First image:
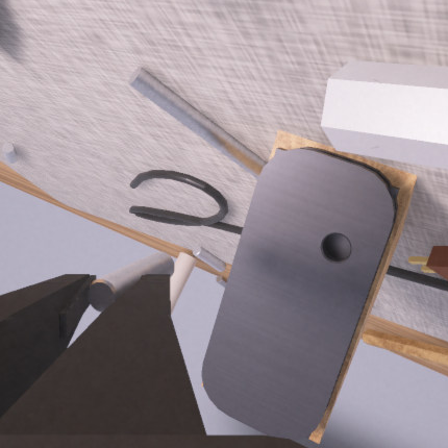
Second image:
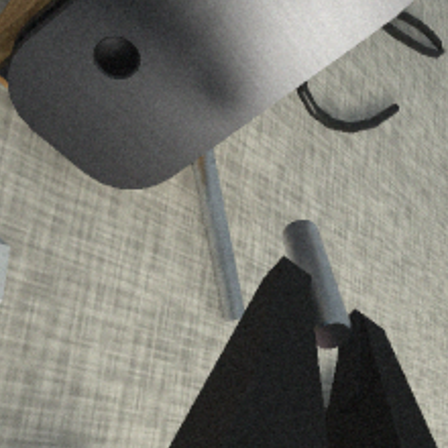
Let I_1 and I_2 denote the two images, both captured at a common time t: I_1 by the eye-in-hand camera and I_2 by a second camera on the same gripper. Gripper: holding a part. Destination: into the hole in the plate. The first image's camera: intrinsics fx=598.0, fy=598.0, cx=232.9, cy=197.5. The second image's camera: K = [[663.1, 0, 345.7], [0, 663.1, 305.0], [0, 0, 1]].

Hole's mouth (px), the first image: (336, 248)
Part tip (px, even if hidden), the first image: (162, 265)
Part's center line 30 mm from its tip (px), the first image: (105, 294)
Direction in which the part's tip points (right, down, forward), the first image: [0.35, -0.13, 0.93]
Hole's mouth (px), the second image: (117, 58)
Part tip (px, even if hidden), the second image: (299, 233)
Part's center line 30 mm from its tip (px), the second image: (329, 328)
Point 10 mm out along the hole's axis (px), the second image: (118, 79)
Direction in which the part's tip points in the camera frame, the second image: [-0.24, -0.70, 0.68]
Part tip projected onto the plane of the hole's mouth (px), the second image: (270, 146)
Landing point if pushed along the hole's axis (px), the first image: (212, 240)
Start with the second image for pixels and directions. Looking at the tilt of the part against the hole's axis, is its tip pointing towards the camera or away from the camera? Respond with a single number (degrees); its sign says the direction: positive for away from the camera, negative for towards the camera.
+0.6
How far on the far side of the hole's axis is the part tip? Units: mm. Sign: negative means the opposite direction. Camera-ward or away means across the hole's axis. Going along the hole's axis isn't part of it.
+29.5
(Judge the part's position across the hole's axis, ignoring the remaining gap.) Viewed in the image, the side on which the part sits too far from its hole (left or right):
Right
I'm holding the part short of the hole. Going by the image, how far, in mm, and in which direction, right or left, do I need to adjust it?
31.1 mm, left
